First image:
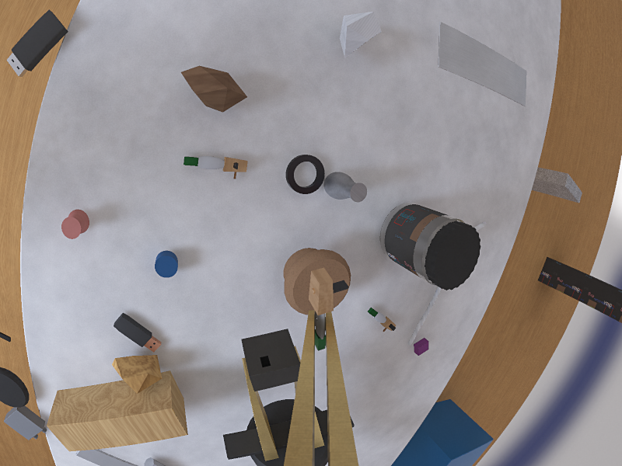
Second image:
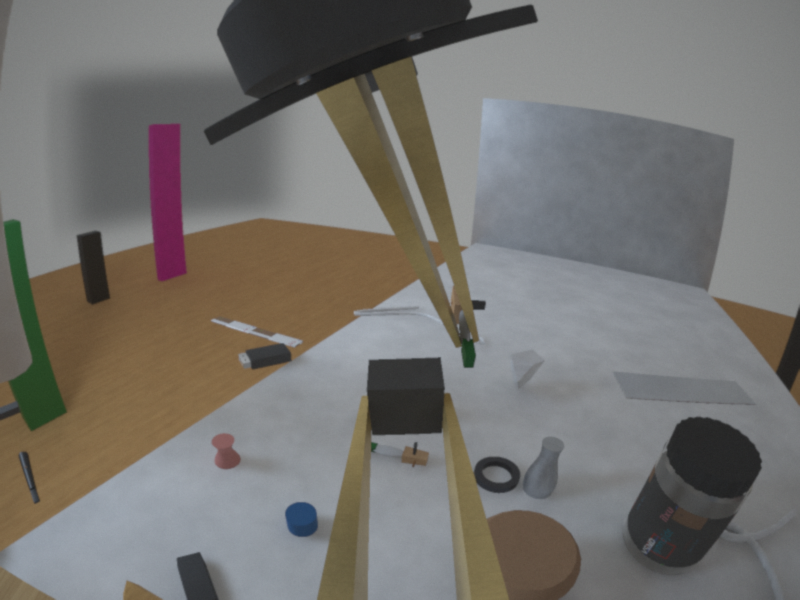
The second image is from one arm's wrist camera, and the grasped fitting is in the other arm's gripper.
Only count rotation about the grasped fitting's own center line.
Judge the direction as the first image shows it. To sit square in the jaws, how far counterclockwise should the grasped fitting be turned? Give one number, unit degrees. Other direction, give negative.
-23

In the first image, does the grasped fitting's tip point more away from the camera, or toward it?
away
